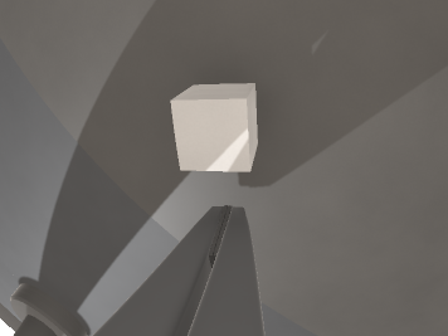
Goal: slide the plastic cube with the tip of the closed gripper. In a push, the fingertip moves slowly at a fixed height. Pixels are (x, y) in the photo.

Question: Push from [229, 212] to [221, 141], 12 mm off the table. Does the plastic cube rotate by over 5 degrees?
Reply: No.
